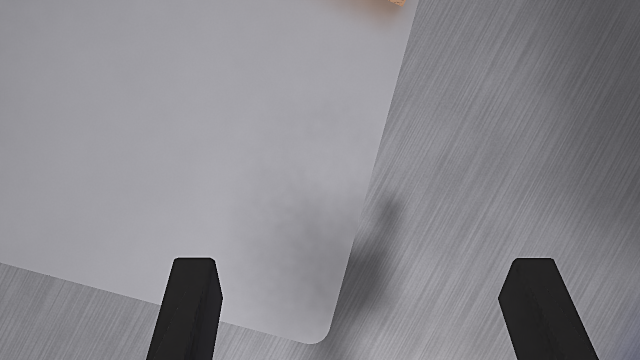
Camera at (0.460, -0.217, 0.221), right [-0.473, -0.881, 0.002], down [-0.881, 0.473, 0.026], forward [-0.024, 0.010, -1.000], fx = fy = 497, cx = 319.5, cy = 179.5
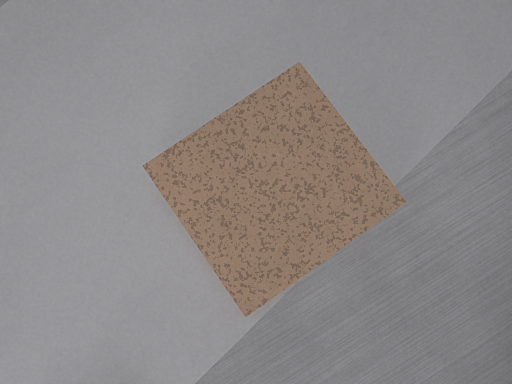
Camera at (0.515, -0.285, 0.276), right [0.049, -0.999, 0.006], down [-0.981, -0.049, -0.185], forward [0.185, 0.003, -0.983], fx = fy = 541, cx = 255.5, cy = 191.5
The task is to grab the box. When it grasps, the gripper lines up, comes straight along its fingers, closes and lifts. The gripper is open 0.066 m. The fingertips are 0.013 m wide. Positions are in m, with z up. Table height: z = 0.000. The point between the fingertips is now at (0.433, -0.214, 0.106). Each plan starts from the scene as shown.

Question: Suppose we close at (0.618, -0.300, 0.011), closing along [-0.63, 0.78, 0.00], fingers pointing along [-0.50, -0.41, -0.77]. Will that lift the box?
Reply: No.

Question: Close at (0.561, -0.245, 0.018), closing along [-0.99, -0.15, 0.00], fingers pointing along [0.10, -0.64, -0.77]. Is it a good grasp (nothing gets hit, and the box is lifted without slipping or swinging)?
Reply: No

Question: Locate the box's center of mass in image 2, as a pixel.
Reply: (272, 189)
